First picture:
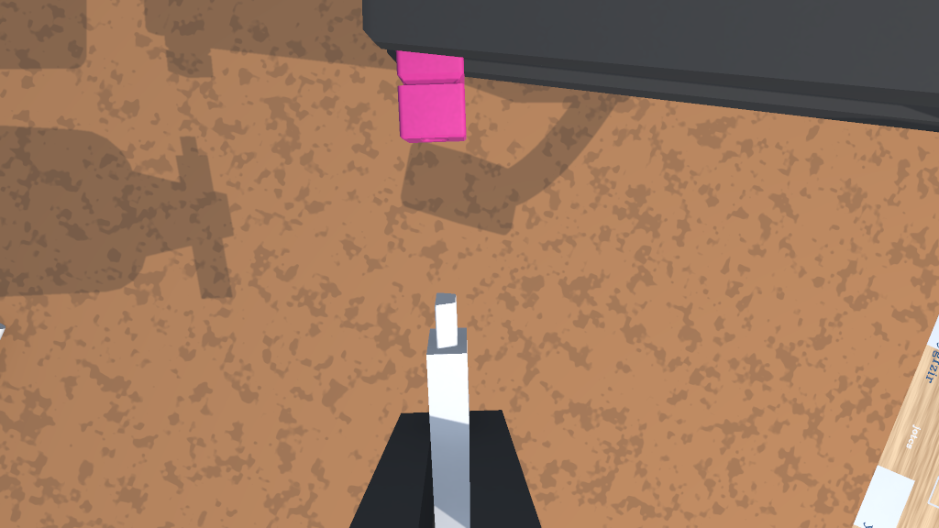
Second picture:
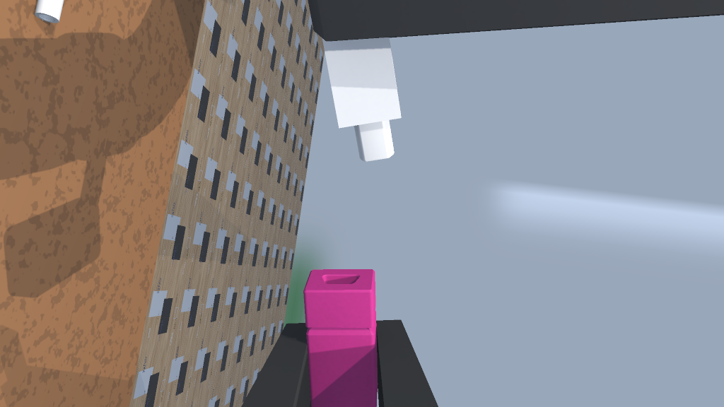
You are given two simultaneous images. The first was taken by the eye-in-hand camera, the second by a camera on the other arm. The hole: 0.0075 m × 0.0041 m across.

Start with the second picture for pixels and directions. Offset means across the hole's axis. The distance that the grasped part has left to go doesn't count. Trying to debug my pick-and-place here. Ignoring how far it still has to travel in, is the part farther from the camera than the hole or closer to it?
Closer

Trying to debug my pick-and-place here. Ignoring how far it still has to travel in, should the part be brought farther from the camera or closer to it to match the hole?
Farther

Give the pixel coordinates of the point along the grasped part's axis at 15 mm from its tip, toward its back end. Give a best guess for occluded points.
[363, 78]

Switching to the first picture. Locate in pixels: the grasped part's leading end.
[445, 298]

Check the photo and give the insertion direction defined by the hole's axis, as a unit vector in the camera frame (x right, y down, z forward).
[-0.03, -0.99, -0.12]

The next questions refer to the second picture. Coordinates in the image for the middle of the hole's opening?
[340, 279]

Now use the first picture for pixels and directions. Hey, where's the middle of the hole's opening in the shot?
[435, 140]

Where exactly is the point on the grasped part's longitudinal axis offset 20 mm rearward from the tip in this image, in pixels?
[450, 411]

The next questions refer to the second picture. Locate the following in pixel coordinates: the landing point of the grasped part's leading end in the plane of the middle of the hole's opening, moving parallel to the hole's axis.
[379, 281]

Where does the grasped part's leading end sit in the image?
[376, 158]

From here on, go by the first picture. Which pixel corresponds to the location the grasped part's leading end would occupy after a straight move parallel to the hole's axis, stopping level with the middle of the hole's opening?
[439, 136]

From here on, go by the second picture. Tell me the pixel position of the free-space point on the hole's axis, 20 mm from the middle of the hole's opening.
[336, 186]

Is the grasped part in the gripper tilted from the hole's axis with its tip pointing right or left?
Right

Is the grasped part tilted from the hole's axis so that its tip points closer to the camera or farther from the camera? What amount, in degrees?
1° closer

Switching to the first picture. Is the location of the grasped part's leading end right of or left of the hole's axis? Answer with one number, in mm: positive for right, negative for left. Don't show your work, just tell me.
+1

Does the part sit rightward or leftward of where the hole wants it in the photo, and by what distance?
Rightward, 1 mm

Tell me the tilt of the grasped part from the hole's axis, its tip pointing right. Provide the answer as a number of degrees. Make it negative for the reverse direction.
0

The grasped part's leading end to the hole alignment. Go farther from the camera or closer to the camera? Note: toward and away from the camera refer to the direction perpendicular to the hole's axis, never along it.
Farther

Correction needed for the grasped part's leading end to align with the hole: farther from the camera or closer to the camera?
Farther
